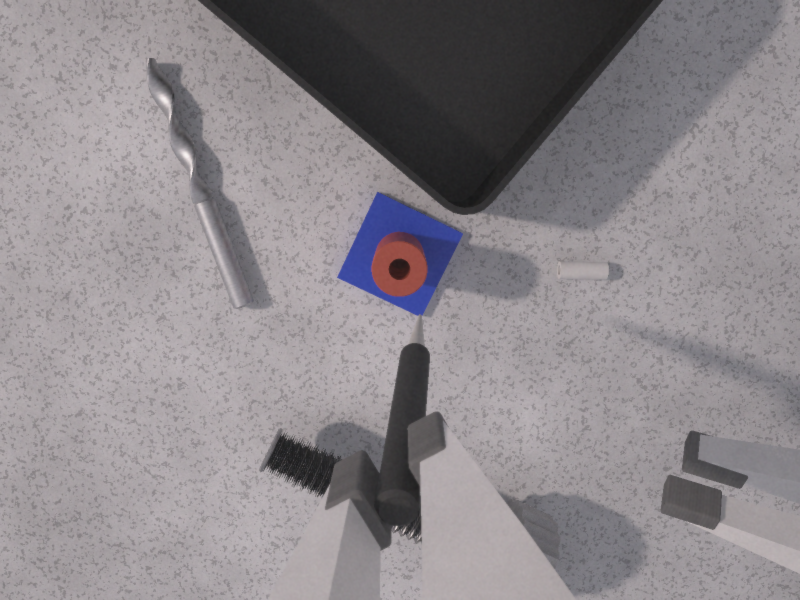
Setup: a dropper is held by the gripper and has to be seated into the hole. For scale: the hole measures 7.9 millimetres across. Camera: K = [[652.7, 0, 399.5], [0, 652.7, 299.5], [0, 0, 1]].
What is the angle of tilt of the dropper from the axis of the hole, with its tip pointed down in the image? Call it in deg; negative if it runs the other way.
-10

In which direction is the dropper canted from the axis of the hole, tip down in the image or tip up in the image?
up

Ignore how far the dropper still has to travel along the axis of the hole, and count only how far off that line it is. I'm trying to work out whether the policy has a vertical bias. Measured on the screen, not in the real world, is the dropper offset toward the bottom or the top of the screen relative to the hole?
Bottom

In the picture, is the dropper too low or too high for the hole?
It's too low in the picture.

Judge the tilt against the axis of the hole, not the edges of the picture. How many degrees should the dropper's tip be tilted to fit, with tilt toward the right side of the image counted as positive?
-4°

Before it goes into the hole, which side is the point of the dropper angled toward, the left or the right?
It's angled toward the right.

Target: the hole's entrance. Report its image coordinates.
(399, 269)

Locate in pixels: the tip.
(420, 316)

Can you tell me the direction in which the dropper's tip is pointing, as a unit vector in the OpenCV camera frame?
[0.08, -0.36, 0.93]

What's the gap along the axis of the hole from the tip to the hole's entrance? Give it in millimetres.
Unclear from nearly end-on: about 13 to 38 mm. A look from the side would settle it.

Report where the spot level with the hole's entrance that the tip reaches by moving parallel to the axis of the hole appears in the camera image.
(417, 300)

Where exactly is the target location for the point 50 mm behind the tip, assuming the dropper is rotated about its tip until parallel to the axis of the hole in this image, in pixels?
(426, 359)
